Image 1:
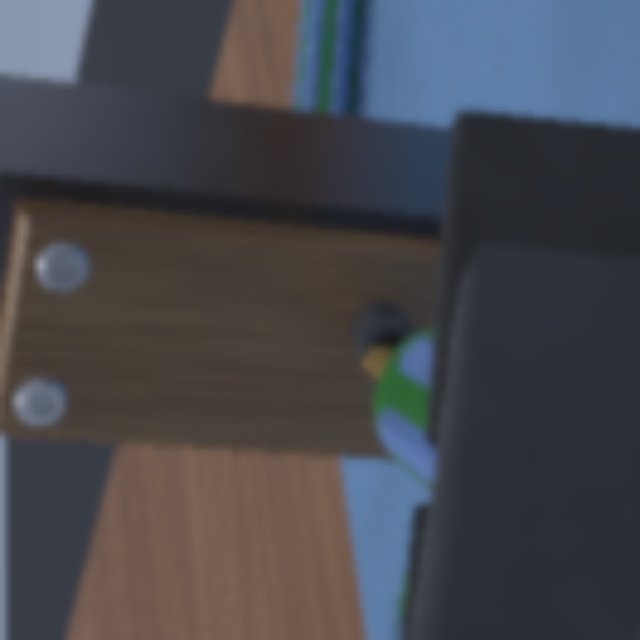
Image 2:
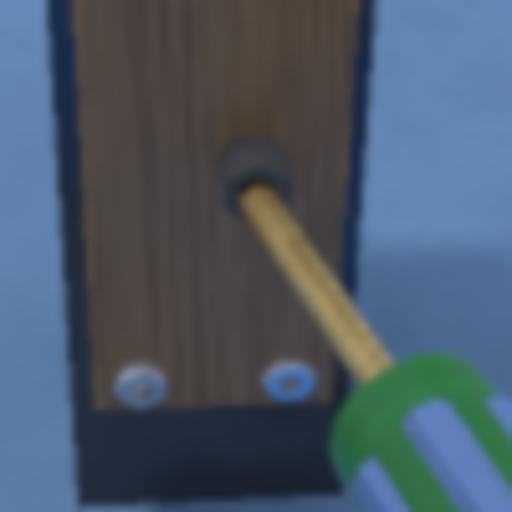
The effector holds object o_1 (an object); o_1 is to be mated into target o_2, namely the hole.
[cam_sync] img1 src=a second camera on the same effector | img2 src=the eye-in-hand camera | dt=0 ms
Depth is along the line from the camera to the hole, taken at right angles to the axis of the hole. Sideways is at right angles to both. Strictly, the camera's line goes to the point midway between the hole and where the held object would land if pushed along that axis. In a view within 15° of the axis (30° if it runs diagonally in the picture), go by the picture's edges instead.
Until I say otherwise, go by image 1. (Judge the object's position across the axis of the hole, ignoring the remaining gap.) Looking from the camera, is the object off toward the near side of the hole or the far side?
Near side
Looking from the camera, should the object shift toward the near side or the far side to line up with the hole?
Far side
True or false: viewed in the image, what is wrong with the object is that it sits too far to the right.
False
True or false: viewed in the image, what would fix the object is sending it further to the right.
True
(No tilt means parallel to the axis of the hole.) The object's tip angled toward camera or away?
away
